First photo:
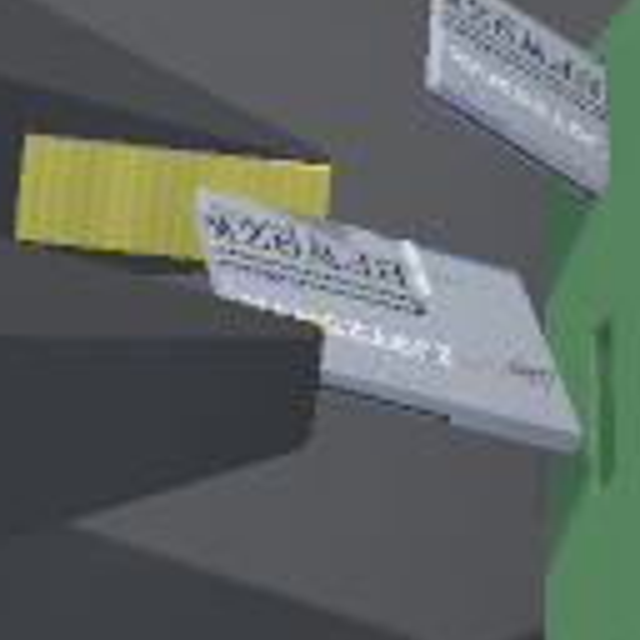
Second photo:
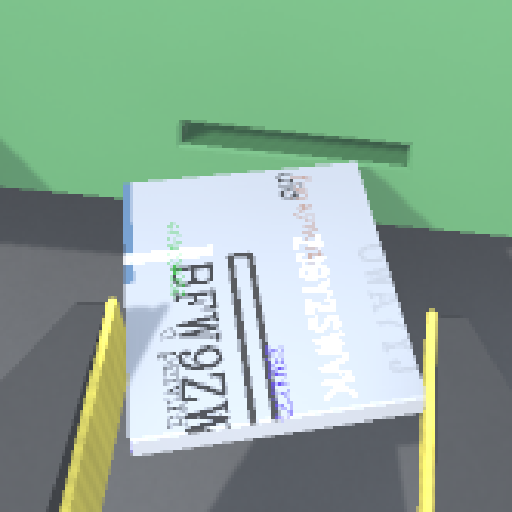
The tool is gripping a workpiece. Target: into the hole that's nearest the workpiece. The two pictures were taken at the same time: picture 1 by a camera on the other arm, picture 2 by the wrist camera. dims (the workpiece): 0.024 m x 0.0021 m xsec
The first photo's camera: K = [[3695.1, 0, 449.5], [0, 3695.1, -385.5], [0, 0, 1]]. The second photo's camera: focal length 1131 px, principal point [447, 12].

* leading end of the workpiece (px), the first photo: [545, 360]
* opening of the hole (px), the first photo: [602, 400]
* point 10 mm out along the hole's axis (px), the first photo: [507, 342]
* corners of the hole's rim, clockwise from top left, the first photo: [608, 312], [612, 473], [594, 494], [591, 332]
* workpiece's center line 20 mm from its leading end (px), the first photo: [342, 307]
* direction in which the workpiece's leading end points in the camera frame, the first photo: [0.88, 0.30, 0.37]
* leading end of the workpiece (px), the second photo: [242, 179]
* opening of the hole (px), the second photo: [295, 146]
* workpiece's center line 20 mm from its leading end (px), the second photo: [265, 319]
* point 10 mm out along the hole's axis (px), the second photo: [285, 192]
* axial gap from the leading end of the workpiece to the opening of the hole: 4.4 mm
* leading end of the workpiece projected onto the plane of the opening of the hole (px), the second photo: [248, 159]
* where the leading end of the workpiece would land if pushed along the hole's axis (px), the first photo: [586, 385]

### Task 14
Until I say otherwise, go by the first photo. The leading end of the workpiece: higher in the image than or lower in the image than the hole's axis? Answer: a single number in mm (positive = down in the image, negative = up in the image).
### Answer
-0.4

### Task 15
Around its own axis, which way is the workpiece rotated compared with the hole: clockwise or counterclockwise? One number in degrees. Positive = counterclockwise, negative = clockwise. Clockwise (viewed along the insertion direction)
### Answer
+4

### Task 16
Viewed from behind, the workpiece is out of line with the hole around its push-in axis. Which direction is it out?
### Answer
Counterclockwise

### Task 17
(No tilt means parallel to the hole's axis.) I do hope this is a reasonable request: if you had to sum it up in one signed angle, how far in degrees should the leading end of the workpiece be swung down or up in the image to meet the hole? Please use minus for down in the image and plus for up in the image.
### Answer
-15°

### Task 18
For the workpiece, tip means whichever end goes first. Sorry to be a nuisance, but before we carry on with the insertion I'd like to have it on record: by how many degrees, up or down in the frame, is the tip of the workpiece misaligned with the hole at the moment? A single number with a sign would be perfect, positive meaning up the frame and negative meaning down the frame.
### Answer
+15°

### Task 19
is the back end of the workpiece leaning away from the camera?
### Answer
no

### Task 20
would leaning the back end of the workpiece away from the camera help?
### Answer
yes

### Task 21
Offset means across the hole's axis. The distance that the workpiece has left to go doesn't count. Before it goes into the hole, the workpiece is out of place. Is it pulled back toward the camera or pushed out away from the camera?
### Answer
Pushed out
